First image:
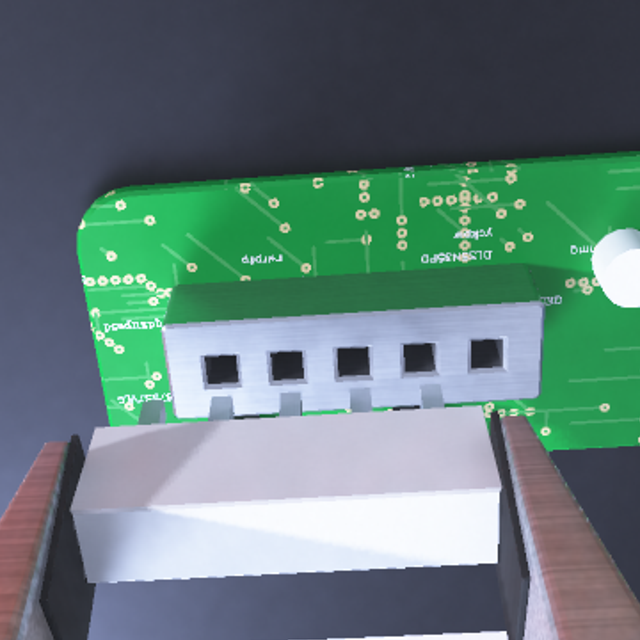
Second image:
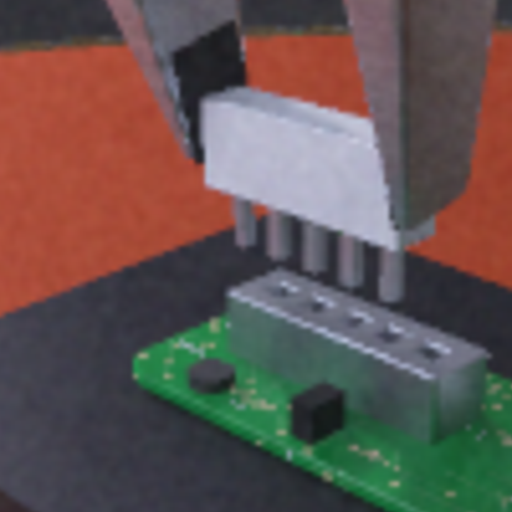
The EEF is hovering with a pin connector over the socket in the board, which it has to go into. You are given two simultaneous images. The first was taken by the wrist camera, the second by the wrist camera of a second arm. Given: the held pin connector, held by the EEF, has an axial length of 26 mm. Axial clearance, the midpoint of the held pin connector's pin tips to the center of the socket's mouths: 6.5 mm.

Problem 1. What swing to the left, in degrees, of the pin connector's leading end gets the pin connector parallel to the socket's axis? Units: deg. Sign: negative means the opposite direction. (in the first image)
0.0

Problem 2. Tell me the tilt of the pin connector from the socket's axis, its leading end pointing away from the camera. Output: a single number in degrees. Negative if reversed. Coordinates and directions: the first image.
0.0

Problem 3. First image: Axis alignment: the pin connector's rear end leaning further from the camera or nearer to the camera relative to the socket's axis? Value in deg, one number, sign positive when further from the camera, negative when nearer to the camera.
0.0

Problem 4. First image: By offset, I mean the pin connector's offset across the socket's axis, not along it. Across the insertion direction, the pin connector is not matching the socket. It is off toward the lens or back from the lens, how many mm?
Back from the lens, 1 mm.
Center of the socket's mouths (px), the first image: (353, 363)
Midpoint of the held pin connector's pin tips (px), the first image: (291, 401)
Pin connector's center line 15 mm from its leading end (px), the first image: (289, 475)
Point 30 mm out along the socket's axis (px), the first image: (363, 513)
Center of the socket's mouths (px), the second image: (352, 318)
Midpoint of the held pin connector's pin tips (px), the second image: (314, 269)
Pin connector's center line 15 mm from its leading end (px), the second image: (314, 181)
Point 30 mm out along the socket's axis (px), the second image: (355, 139)
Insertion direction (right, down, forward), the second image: [0.02, 0.81, 0.58]
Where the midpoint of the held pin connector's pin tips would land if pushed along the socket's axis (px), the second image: (314, 306)
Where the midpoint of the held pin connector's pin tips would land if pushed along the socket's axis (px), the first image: (292, 373)

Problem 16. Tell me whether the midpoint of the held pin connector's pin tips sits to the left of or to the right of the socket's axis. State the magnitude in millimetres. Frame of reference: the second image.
6 mm left

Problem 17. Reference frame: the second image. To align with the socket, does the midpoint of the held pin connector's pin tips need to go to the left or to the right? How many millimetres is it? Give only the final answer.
6 mm right
